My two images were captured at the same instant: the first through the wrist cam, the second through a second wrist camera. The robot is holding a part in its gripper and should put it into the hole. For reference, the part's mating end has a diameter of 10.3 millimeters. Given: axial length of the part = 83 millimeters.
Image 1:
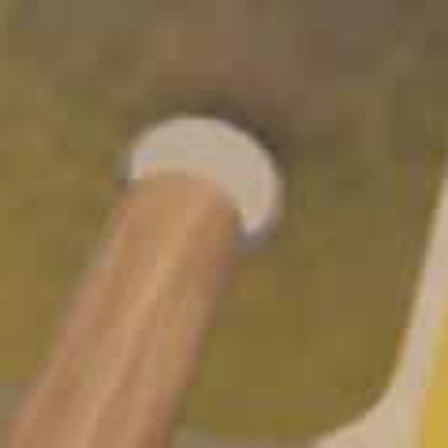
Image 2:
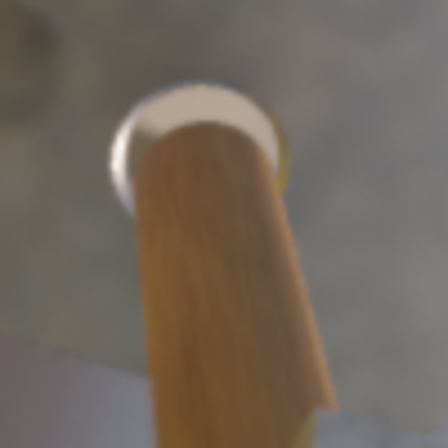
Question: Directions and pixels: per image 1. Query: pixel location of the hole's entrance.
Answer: [197, 189]
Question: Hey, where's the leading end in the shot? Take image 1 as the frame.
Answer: [176, 231]
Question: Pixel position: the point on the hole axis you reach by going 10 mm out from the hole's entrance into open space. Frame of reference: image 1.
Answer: [168, 253]
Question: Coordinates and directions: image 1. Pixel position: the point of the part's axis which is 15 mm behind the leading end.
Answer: [130, 336]
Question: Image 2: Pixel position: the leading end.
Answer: [204, 189]
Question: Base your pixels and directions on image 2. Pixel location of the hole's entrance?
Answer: [201, 163]
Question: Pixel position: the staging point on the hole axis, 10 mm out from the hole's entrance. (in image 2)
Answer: [211, 212]
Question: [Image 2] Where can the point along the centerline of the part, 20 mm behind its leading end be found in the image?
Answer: [225, 302]
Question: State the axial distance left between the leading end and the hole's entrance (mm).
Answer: 6.2
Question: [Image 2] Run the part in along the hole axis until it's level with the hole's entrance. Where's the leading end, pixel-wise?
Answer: [199, 159]
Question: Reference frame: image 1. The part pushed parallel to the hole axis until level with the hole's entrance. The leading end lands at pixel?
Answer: [194, 192]
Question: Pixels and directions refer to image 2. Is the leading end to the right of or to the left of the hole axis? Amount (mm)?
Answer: 0.1 mm left
